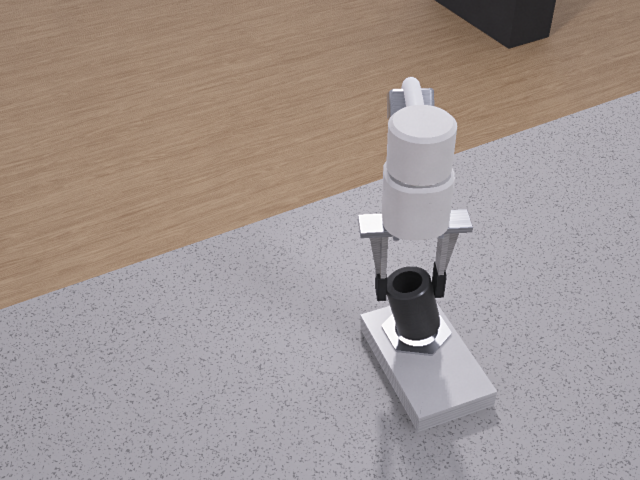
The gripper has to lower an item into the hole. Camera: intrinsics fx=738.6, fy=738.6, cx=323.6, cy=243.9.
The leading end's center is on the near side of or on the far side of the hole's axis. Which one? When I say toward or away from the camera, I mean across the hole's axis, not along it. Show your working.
Leading end at (418, 323), hole at (416, 328)
Gap along the axis ≈ 15.6 mm
Pushed straight in, it lands at (417, 335)
Its miss has a component of 6.5 px to the near side
Scale that way ≈ 0.84 px/mm
Offset = 6.5 / 0.84 = 7.7 mm
Answer: near side
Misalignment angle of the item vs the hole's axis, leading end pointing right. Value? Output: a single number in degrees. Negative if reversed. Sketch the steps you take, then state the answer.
Leading end at (418, 323)
50 mm back along its center line: (408, 284)
If it were straight, that would be at (422, 283)
The difference has a component of 14.1 px left
At about 1.21 px/mm, that's 14.1 / 1.21 = 11.7 mm
Its upper end leans asin(11.7 / 50) = 14° that way, so its leading end points right
Answer: 14
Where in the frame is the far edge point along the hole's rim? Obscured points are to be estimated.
(417, 312)
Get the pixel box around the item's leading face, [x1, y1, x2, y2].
[396, 307, 440, 341]
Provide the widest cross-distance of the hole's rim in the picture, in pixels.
44
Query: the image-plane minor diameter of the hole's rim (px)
33
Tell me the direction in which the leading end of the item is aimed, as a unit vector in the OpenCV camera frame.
[0.26, 0.73, 0.64]
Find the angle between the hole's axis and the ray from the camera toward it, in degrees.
42
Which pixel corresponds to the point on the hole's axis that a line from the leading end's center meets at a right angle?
(417, 317)
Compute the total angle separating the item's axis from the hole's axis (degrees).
14
